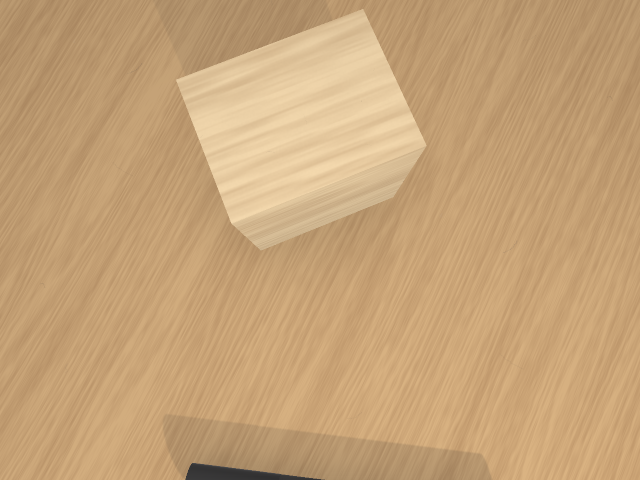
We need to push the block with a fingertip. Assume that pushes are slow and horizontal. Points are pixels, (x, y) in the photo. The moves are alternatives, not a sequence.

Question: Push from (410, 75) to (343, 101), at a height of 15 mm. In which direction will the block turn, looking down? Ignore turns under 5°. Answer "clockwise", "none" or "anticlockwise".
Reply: anticlockwise

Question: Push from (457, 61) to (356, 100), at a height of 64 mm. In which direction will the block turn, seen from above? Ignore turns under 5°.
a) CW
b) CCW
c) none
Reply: c
